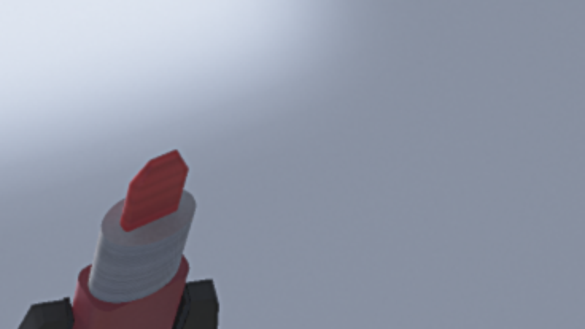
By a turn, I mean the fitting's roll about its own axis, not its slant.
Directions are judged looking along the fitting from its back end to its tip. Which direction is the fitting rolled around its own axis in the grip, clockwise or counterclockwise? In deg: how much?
18.1 degrees clockwise

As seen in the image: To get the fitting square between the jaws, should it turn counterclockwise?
no

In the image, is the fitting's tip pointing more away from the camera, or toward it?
toward

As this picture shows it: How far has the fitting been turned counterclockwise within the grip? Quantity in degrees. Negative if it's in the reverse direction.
18.1
